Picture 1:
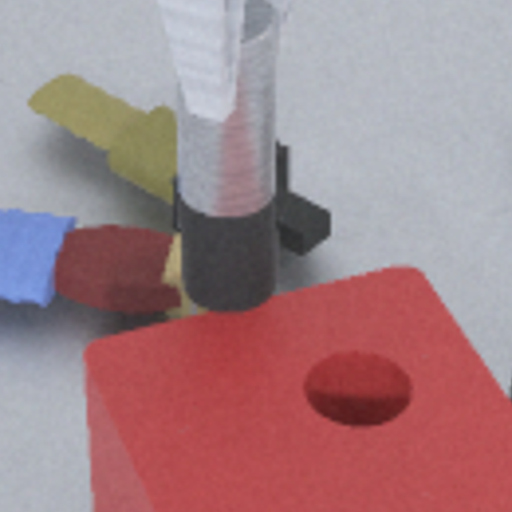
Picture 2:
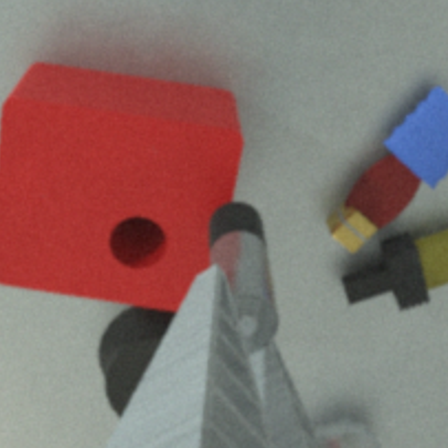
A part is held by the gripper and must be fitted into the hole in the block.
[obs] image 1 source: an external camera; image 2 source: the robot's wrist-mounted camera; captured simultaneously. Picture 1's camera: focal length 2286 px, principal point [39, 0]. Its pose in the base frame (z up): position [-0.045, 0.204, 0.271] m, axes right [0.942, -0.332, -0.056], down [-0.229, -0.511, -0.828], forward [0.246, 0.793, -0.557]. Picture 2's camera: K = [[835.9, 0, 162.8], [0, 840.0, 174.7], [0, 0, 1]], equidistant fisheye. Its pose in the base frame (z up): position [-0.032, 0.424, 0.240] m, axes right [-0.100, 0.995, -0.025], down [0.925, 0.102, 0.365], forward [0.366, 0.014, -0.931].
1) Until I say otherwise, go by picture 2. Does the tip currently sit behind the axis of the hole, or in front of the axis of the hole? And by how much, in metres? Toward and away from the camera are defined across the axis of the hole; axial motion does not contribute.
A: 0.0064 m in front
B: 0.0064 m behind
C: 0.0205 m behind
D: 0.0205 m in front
A
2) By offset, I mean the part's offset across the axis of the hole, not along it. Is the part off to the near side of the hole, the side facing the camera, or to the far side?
near
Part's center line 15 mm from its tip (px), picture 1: [227, 207]
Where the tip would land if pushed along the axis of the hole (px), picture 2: [235, 221]
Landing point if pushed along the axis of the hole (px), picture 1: [229, 298]
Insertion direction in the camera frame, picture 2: [0.02, -0.37, 0.93]
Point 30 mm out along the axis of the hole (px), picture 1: [362, 228]
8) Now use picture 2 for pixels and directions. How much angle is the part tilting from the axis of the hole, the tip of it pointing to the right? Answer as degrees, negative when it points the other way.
1
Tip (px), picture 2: [235, 226]
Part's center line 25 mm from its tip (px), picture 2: [240, 269]
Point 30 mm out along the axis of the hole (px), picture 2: [131, 298]
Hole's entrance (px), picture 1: [357, 388]
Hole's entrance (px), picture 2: [138, 243]
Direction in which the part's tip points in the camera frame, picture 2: [0.04, -0.35, 0.94]
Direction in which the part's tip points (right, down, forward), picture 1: [0.06, 0.82, 0.57]
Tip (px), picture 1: [229, 283]
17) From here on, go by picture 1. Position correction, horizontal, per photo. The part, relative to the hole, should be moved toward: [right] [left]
Right
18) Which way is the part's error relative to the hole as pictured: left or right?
Left
